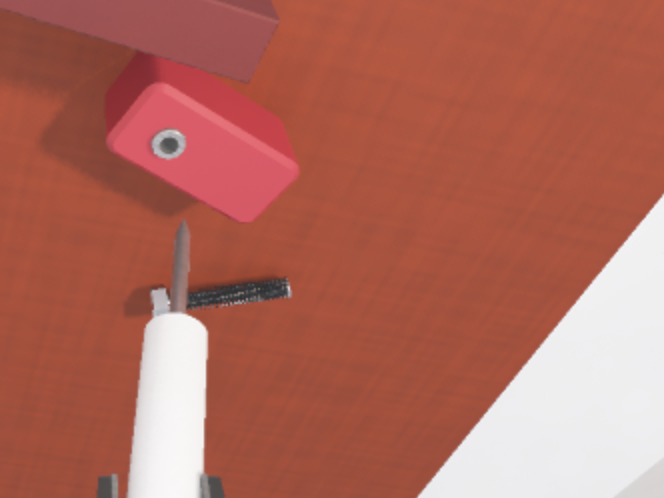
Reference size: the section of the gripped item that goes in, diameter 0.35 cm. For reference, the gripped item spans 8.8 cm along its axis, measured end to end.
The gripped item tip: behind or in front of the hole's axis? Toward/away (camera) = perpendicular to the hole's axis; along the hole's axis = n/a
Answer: In front
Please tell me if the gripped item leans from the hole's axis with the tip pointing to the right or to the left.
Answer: Right
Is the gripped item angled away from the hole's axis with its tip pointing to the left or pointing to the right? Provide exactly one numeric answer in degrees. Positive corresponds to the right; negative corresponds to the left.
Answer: 9
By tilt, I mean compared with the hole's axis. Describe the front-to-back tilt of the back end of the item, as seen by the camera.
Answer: Leaning away from the camera
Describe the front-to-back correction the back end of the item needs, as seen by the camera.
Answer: Leaning toward the camera
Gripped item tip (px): (183, 219)
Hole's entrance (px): (168, 145)
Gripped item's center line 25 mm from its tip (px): (178, 301)
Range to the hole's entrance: 22.6 cm
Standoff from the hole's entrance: 42.1 mm
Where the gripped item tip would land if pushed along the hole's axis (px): (168, 122)
